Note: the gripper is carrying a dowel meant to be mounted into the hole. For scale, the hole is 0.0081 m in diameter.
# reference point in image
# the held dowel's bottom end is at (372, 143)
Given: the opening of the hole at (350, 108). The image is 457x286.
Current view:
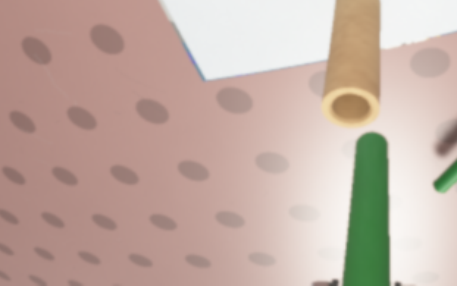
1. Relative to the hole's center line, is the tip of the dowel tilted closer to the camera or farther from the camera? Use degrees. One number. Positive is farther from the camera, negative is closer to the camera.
21
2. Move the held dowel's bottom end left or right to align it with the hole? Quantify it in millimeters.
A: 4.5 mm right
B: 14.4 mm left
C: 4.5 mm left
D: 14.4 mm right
C
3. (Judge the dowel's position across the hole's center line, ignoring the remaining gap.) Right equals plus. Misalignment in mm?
4.5 mm
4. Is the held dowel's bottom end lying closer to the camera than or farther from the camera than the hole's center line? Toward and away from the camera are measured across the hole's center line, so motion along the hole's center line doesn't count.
closer
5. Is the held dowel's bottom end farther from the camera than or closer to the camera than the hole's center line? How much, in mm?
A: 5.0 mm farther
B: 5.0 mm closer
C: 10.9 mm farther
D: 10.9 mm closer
B
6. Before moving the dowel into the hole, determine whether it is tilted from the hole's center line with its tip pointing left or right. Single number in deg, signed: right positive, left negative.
1
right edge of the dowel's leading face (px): (384, 144)
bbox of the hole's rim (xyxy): [331, 95, 369, 121]
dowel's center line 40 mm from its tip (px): (366, 280)
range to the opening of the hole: 12.7 cm
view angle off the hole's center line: 45°
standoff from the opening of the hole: 14.3 mm
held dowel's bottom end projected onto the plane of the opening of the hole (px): (373, 92)
